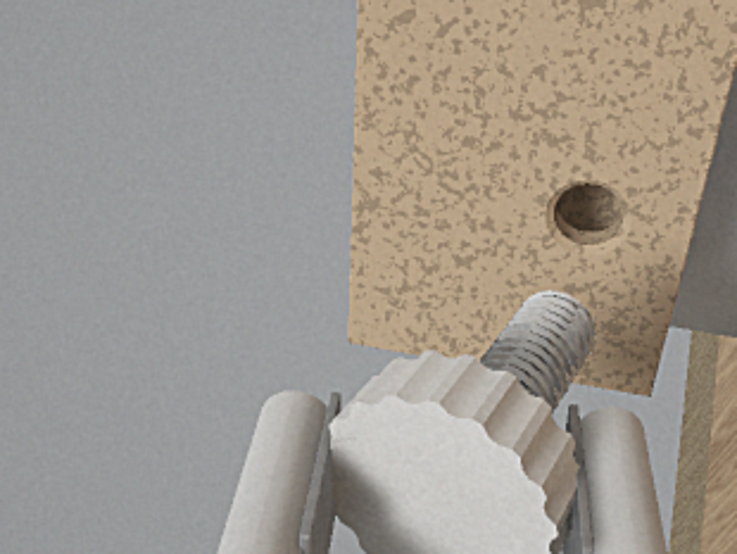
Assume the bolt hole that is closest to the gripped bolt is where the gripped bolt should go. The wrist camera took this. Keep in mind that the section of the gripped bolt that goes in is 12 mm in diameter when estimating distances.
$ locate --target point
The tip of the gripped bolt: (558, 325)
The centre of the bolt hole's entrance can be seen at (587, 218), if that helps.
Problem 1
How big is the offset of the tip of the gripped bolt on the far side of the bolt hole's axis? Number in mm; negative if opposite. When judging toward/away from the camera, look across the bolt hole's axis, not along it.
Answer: -6.1
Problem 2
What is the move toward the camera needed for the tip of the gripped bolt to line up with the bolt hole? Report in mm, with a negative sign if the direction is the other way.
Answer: -6.1
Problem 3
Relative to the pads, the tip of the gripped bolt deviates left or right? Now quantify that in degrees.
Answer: 24° right
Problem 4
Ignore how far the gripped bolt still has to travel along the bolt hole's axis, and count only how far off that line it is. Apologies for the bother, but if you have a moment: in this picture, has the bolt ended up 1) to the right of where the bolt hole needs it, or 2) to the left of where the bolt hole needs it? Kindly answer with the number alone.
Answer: 2
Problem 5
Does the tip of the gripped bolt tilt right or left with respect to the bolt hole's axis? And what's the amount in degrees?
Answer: 15° right
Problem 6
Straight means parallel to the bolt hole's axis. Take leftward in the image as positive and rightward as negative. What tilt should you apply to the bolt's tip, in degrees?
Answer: 15°
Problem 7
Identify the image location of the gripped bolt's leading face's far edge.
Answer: (554, 357)
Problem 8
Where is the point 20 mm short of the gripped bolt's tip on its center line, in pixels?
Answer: (503, 405)
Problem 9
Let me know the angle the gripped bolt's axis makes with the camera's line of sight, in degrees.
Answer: 37
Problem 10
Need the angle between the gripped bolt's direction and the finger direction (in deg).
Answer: 24
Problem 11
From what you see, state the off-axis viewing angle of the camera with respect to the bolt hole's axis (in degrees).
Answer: 29
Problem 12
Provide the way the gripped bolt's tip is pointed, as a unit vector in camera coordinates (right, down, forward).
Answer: [0.40, -0.46, 0.79]
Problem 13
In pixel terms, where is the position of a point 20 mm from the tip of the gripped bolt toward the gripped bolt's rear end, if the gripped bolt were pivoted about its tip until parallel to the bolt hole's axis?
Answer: (544, 416)
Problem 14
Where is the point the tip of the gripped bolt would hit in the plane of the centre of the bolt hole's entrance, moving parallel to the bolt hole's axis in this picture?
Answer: (580, 187)
